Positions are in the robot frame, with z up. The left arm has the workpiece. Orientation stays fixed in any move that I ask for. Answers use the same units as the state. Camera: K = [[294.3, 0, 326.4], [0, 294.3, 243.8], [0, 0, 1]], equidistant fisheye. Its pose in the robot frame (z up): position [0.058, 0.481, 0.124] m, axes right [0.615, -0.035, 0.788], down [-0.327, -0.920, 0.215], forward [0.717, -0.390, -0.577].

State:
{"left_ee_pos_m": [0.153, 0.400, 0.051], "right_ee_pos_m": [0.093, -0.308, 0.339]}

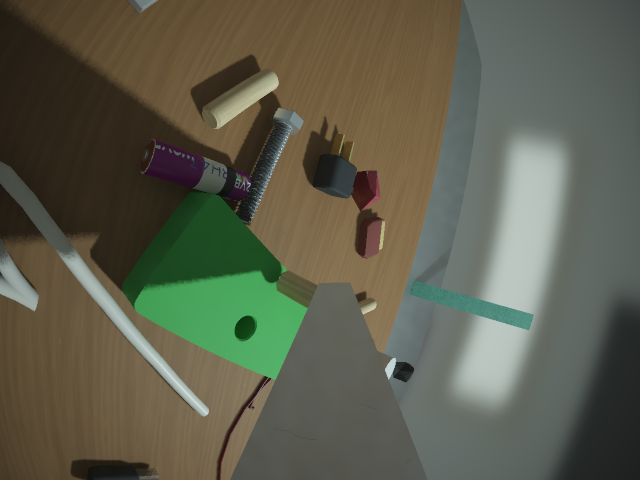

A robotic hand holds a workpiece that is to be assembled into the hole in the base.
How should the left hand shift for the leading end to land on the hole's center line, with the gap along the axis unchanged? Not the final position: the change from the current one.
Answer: [-0.025, -0.018, 0.000]

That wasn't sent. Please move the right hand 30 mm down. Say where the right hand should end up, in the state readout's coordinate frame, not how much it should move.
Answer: [0.093, -0.308, 0.309]
